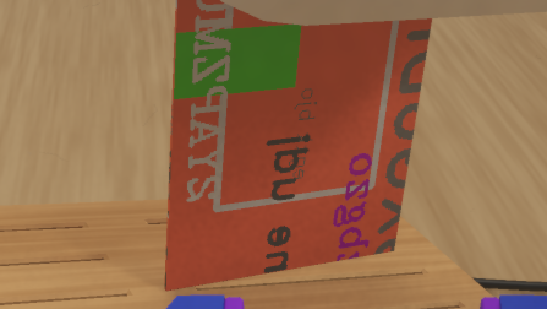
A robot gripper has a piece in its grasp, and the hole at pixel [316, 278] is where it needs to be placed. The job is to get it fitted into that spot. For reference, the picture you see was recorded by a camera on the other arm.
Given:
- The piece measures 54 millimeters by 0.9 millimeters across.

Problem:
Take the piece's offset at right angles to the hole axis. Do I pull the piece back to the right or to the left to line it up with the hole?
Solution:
right
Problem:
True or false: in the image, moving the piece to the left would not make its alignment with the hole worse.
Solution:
False
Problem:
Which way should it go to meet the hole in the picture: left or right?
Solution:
Right
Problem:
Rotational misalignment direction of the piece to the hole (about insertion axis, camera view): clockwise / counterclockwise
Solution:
counterclockwise
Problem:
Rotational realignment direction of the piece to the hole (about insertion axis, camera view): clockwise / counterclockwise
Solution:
clockwise
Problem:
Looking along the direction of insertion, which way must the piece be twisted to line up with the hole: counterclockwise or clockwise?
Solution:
clockwise
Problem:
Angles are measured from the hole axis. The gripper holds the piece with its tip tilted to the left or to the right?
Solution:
The tip is tilted to the right.
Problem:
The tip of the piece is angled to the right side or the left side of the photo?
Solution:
It is angled to the right side.
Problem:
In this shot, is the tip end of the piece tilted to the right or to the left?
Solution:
It's tilted to the right.
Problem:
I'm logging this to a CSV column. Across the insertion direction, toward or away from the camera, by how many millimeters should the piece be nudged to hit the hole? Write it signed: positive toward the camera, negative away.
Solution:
-3.3
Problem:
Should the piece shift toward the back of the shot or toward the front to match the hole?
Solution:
Toward the back
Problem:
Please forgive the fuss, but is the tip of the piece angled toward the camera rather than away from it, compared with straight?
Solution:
No
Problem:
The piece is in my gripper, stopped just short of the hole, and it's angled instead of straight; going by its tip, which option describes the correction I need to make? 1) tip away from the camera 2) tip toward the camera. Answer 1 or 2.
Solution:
2
